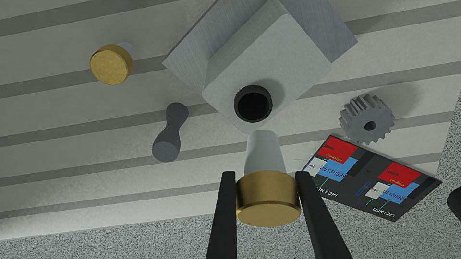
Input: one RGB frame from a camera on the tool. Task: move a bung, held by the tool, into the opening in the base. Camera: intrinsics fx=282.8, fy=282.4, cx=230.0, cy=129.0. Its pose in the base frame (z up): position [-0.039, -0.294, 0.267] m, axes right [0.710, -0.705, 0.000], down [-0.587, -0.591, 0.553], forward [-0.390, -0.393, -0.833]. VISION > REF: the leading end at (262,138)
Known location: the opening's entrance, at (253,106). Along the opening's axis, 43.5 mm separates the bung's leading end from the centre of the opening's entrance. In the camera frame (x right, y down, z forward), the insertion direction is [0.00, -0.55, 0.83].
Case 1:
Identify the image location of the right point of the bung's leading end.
(277,137)

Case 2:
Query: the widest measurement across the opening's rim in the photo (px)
32 px

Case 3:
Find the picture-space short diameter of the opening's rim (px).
28 px

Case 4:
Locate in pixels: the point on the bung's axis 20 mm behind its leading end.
(264,169)

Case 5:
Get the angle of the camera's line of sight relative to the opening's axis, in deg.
29°

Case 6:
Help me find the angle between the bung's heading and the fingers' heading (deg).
18°

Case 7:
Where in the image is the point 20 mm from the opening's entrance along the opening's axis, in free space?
(255,121)

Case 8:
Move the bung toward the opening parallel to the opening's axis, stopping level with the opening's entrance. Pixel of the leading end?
(256,102)

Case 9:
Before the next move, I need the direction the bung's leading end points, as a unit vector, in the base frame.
[0.23, 0.21, -0.95]

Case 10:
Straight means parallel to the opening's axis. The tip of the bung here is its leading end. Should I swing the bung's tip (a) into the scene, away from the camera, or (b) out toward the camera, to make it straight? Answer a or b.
a

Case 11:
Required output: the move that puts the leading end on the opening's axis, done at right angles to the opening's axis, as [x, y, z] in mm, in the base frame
[-3.8, -0.9, 0.0]

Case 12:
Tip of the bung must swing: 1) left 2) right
1

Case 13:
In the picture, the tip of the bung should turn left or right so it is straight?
left

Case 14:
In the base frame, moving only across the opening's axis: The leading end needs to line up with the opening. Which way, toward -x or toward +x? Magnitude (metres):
-x, 0.0038 m

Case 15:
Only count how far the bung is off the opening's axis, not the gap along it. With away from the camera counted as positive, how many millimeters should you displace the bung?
2.9 mm

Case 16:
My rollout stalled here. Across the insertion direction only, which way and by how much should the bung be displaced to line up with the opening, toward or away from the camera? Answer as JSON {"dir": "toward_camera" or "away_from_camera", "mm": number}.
{"dir": "away_from_camera", "mm": 2.9}
